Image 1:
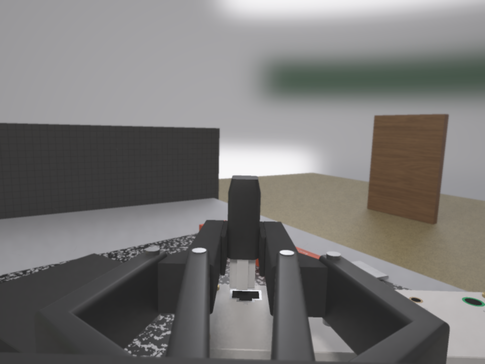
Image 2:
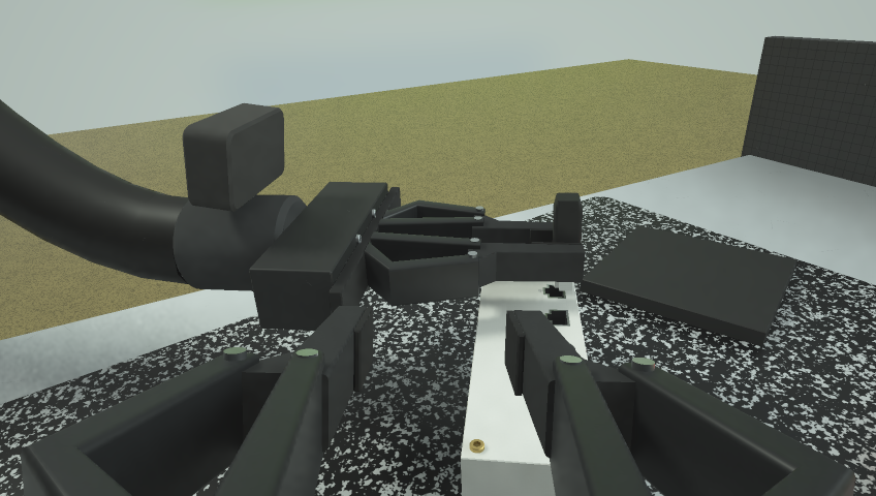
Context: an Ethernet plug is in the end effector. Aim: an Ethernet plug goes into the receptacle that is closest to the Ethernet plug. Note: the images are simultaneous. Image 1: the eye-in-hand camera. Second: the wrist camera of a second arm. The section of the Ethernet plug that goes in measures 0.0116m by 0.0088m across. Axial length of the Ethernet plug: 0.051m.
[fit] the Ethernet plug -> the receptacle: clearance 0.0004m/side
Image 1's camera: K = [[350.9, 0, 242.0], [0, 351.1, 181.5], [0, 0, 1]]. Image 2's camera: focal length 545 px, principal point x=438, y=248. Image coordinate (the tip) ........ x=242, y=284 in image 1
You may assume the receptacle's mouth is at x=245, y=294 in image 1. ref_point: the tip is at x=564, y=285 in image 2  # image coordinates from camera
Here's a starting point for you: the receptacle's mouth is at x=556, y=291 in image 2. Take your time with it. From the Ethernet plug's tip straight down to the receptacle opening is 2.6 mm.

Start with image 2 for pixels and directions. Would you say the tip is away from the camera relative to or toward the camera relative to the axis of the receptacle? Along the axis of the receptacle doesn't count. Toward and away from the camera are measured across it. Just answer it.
Away
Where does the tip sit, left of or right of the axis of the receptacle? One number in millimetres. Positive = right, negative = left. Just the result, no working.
4.3
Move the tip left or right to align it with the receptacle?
Left
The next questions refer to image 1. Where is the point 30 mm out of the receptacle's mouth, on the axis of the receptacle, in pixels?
x=247, y=231
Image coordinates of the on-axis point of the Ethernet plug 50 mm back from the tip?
x=244, y=179
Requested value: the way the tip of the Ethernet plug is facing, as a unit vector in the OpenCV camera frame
[-0.03, 0.98, 0.17]
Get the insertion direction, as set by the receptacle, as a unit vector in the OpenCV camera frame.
[-0.02, 0.99, 0.15]
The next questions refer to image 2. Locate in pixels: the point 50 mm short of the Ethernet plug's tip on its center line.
x=568, y=198
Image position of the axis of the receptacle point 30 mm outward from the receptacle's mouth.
x=559, y=240
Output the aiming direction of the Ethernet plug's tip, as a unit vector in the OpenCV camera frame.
[0.07, 0.90, 0.43]
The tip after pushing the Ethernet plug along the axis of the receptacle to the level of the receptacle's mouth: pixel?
x=564, y=289
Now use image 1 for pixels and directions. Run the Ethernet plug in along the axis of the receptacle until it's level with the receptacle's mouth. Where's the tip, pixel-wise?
x=241, y=290
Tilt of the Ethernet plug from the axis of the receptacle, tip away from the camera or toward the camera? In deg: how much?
Away, 1 degree
